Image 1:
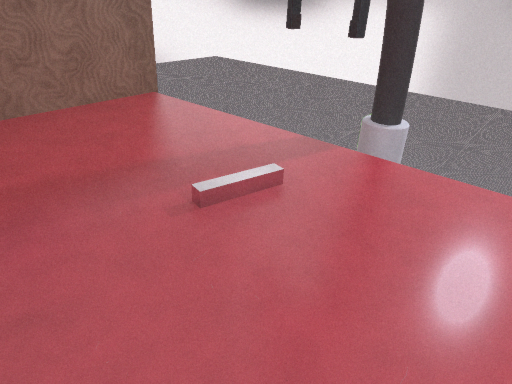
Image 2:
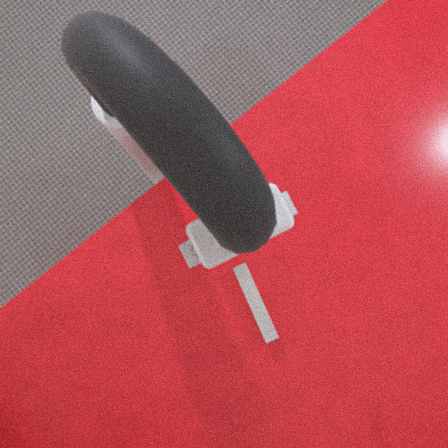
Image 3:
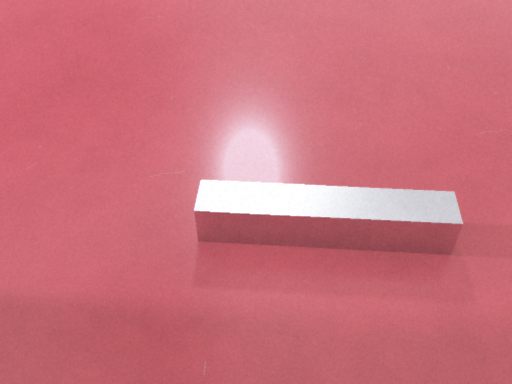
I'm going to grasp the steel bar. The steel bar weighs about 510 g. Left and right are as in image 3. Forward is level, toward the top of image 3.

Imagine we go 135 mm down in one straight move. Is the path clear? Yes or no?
Yes
